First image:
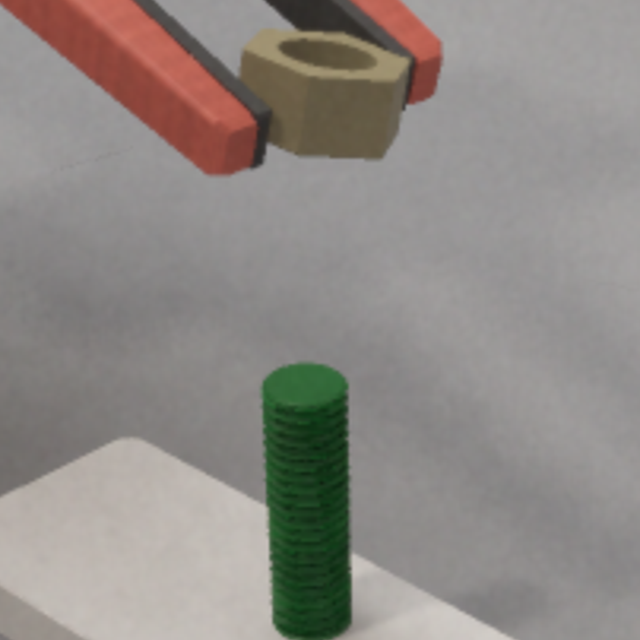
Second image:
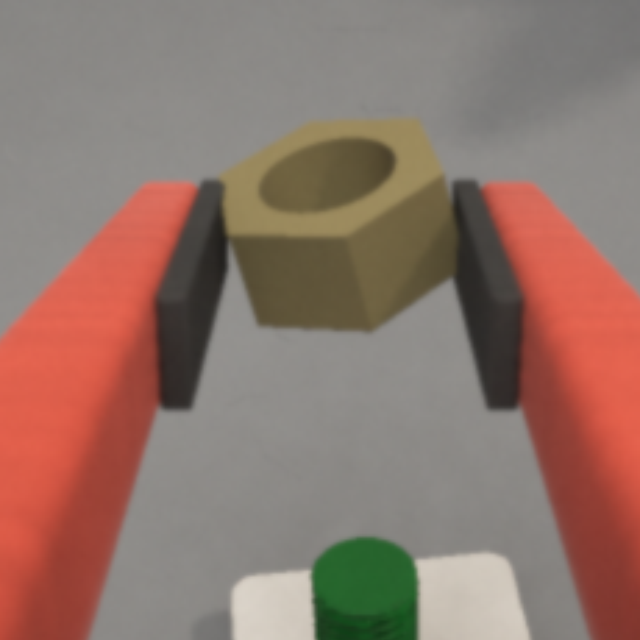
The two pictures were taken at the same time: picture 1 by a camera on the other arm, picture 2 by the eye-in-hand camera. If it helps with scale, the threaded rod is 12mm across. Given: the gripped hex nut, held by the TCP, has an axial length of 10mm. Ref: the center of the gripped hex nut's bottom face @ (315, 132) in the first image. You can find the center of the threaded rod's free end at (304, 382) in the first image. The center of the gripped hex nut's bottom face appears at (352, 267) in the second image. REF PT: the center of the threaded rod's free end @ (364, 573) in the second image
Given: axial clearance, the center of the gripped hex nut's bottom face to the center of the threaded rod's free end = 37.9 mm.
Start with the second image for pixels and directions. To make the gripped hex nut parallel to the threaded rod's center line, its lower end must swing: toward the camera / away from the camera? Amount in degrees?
2° away

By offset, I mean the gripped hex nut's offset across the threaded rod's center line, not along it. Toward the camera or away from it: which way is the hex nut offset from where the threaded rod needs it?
Away

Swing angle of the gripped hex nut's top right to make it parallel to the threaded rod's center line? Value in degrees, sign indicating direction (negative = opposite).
11

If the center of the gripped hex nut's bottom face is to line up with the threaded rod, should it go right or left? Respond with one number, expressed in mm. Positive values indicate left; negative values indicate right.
0
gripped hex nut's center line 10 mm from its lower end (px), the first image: (327, 55)
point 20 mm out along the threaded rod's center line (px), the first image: (300, 250)
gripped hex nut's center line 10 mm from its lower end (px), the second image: (327, 176)
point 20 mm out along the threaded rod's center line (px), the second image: (360, 438)
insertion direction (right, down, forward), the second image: [0.04, 0.82, 0.56]
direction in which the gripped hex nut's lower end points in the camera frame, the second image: [0.23, 0.82, 0.53]
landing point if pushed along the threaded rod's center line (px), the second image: (362, 547)
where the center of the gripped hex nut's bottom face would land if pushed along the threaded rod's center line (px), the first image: (323, 392)

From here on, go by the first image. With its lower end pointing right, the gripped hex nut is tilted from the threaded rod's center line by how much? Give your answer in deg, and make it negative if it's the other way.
-10

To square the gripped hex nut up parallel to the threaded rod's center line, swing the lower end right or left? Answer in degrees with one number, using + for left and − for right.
-10
